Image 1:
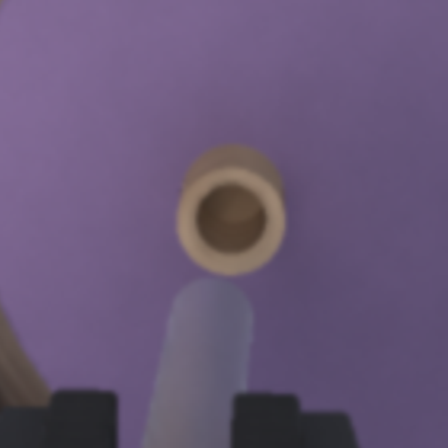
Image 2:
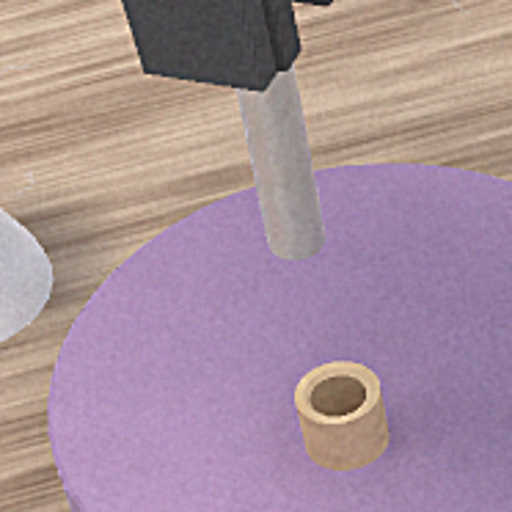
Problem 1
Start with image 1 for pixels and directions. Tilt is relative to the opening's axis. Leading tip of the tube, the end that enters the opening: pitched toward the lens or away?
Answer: Toward the lens

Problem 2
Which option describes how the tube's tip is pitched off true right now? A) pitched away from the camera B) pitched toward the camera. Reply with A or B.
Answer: B

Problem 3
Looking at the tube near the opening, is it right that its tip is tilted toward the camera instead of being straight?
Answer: Yes

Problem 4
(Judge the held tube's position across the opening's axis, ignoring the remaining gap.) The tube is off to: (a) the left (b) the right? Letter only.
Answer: a

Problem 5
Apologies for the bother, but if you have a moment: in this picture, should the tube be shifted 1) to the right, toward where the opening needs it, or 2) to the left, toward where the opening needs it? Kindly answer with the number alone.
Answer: 1
